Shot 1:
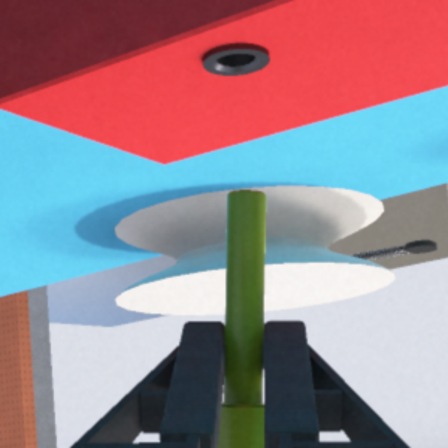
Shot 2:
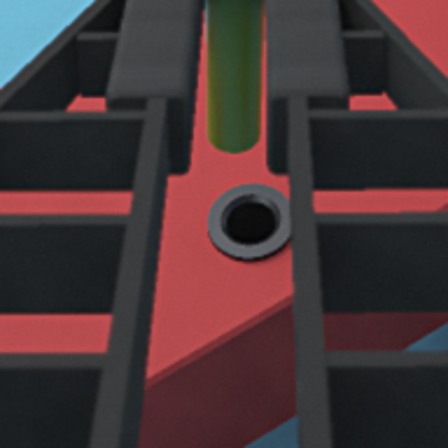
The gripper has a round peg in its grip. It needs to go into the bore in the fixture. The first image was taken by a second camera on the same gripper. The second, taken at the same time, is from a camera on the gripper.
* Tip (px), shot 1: (246, 193)
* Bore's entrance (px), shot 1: (236, 63)
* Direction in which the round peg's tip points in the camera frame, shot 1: [0.02, -1.00, 0.03]
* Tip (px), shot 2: (233, 134)
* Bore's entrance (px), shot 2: (250, 219)
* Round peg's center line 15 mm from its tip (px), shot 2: (234, 46)
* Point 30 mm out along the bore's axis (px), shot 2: (227, 79)
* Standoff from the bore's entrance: 24.3 mm
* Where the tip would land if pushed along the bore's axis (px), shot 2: (251, 244)
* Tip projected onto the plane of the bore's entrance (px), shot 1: (234, 54)

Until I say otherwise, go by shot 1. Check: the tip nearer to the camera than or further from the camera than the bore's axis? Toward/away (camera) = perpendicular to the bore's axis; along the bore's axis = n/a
Nearer

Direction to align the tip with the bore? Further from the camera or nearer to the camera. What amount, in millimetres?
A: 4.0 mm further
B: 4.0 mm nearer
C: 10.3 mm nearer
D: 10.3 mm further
A

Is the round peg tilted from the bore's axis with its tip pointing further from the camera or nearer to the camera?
Nearer

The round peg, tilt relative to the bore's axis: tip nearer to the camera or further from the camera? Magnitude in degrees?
5° nearer

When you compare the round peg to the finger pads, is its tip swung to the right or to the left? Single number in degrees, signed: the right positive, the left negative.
+1

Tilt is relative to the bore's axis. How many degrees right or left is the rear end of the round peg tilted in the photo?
6° left.

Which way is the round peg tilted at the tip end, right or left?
Right

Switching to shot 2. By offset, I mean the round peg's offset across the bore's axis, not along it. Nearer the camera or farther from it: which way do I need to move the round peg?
Farther from it.
